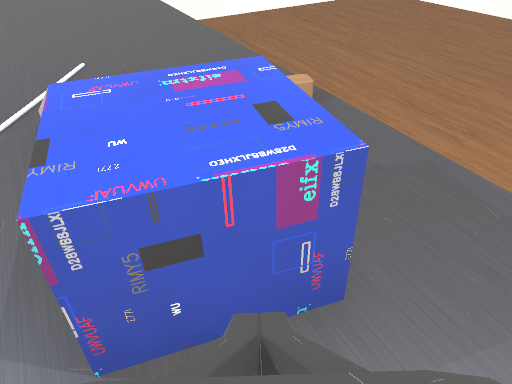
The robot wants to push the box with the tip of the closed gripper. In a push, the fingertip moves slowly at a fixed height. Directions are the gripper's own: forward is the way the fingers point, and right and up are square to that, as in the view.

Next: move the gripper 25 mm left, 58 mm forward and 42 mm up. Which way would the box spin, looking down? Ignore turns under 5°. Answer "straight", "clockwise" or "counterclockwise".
straight

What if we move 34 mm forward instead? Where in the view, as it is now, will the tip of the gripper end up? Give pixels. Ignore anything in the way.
(259, 308)

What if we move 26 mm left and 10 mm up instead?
(182, 310)

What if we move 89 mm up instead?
(251, 72)
